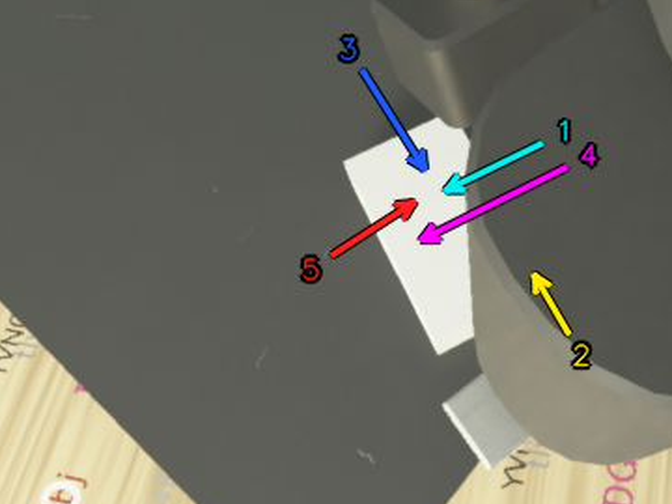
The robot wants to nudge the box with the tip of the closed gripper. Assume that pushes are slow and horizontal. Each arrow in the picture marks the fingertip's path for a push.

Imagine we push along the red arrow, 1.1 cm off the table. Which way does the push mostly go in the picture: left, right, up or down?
right

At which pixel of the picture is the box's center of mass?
(445, 229)

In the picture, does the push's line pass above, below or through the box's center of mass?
Above it

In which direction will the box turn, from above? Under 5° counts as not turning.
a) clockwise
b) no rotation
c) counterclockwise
a
